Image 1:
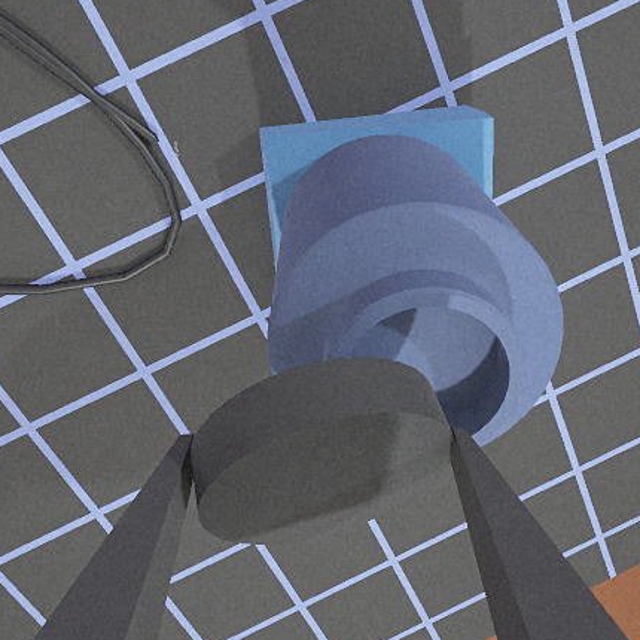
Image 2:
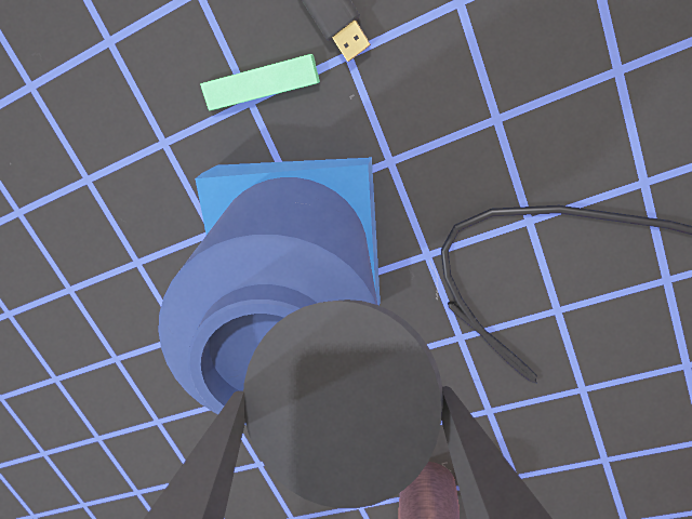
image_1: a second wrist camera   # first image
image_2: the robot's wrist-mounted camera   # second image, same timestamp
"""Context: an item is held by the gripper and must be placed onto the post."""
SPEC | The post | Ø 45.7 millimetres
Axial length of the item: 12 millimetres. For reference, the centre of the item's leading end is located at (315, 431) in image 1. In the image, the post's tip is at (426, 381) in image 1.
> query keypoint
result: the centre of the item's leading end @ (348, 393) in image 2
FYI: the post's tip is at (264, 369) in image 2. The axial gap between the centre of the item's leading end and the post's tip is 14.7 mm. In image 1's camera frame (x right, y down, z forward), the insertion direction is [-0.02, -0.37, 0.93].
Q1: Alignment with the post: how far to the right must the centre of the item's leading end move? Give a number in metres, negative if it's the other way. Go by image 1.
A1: 0.0248
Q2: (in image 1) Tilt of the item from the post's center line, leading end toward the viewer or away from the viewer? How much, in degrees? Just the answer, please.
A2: Toward, 27 degrees
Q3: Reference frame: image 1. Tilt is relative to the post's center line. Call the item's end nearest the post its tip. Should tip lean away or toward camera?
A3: away
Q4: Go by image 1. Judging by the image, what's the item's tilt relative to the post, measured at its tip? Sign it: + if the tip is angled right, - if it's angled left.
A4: -10°
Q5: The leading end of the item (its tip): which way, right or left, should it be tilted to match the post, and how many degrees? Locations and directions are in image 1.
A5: Right, 10°
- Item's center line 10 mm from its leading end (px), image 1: (328, 477)
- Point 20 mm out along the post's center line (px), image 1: (442, 438)
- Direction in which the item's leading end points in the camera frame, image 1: [-0.26, -0.71, 0.66]
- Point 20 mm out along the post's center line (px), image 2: (253, 413)
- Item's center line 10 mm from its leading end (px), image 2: (339, 401)
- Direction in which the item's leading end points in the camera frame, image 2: [0.23, 0.05, 0.97]
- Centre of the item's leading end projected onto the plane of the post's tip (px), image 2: (347, 362)
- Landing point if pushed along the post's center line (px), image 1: (315, 391)
